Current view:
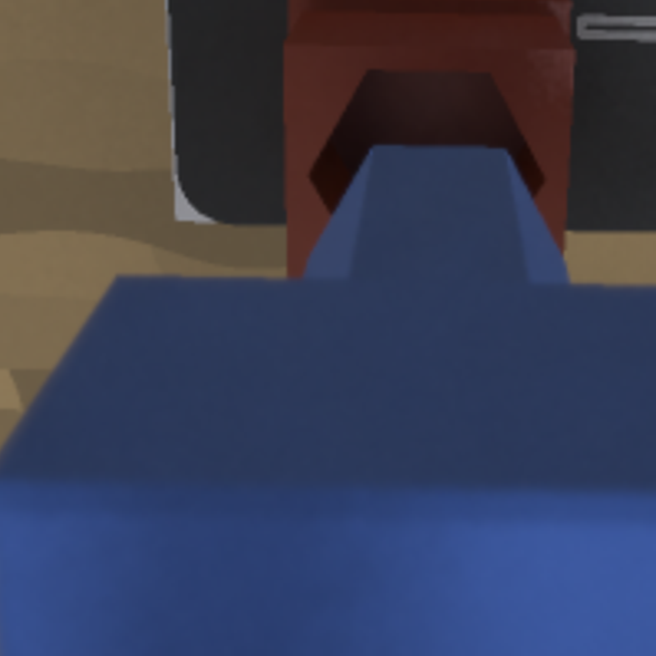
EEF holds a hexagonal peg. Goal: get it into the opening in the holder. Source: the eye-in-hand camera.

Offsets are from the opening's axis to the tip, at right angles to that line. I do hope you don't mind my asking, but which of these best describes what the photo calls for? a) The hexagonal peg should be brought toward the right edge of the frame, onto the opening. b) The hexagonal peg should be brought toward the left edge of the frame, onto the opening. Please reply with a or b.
b
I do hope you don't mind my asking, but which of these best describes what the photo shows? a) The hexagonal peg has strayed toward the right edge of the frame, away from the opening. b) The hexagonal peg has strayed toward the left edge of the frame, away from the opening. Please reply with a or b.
a
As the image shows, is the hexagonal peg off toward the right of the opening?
Yes
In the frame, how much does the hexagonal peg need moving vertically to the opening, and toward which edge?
2.4 mm, toward the top edge
